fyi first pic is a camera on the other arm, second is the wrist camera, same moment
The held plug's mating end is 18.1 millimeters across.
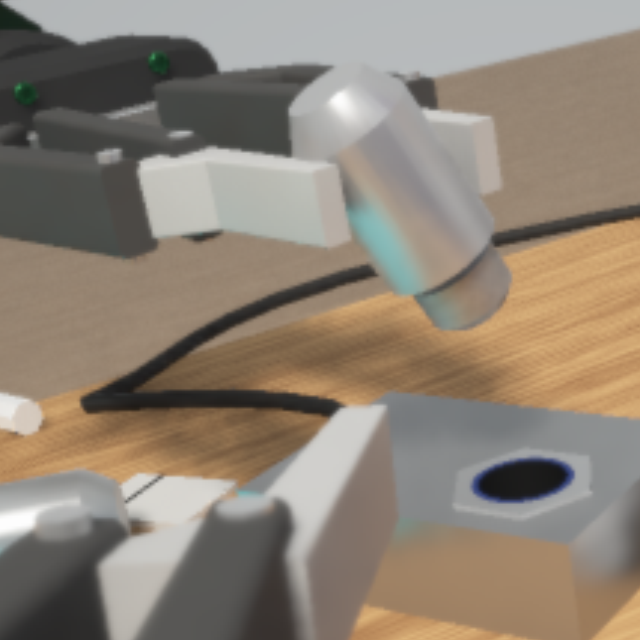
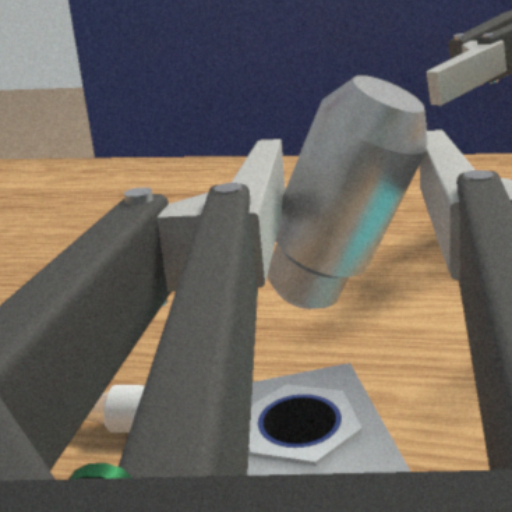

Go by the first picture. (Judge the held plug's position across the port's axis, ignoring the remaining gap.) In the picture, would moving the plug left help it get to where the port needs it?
No

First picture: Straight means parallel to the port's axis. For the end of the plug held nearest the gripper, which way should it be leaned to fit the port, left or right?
right

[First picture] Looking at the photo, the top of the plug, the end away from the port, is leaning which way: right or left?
left

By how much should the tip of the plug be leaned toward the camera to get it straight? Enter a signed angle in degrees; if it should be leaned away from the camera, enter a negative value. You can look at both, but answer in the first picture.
11°
